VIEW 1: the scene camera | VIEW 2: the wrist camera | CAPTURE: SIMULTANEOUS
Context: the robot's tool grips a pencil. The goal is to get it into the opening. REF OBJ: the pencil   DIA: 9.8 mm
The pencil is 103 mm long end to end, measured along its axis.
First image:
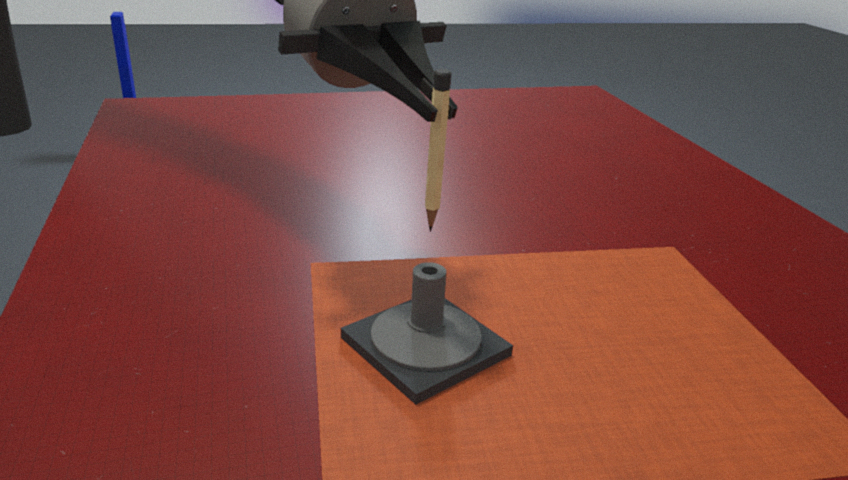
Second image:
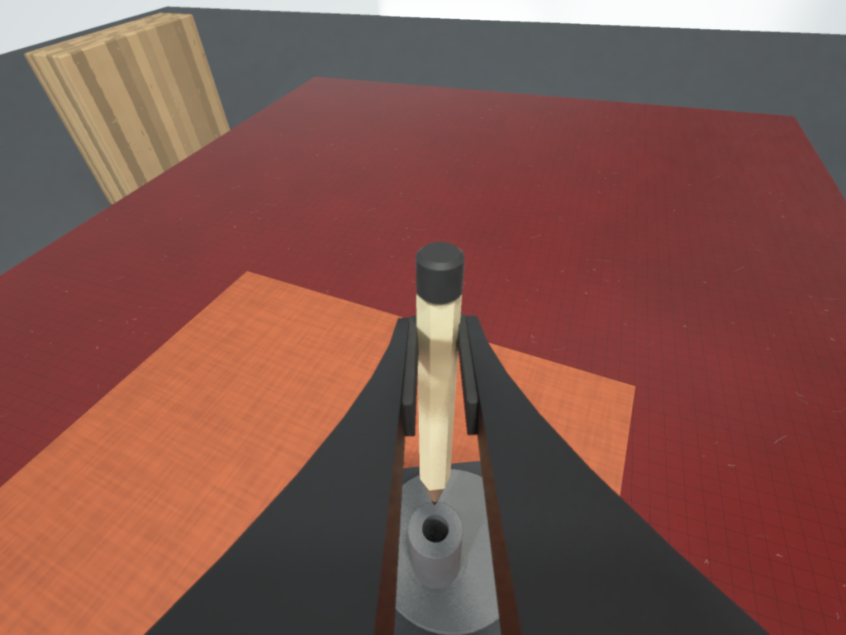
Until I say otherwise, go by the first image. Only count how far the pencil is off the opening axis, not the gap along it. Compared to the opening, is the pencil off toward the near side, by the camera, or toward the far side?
Toward the far side, 1.7 mm.
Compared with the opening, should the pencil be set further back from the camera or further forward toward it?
Further forward
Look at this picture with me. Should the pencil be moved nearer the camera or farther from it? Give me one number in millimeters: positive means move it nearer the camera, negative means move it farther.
+1.7 mm
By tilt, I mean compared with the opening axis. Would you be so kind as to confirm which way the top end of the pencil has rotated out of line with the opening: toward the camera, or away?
Toward
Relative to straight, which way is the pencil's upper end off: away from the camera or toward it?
Its upper end is off toward the camera.
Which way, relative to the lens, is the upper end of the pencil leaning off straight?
Toward the lens
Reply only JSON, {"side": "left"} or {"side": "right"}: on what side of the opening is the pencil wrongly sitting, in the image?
{"side": "left"}
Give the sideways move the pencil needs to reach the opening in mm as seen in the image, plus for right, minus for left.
+1.1 mm
